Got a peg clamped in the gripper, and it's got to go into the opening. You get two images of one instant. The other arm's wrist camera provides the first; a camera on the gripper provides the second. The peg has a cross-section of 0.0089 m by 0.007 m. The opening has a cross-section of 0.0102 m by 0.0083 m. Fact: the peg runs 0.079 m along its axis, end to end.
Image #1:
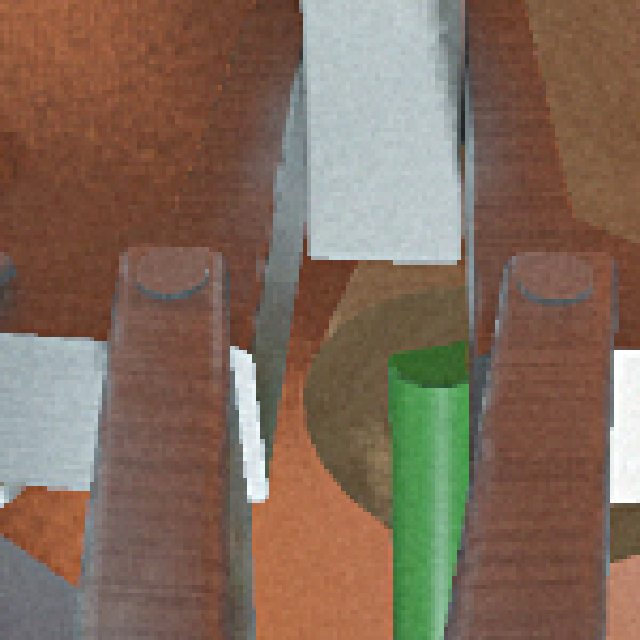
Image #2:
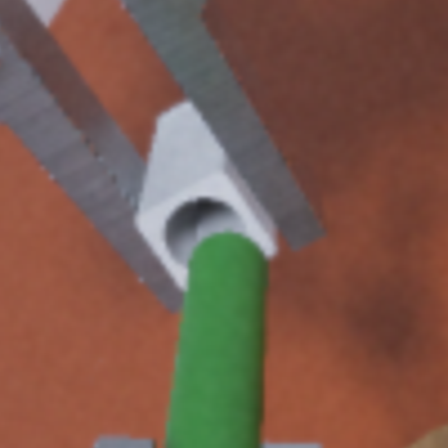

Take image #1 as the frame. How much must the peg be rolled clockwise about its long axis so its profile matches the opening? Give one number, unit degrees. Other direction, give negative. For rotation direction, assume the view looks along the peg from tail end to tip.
-20.7
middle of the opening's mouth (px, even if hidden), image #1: (389, 226)
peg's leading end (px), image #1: (437, 359)
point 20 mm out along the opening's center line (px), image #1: (391, 410)
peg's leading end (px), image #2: (228, 266)
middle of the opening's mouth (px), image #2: (205, 235)
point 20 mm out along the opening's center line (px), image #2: (195, 315)
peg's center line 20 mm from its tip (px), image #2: (220, 356)
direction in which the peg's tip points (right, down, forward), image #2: [-0.02, -0.41, 0.91]
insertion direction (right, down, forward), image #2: [-0.02, -0.41, 0.91]
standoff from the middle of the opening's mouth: 13.6 mm
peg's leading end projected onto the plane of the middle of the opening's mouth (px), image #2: (233, 215)
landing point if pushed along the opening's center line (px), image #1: (438, 230)
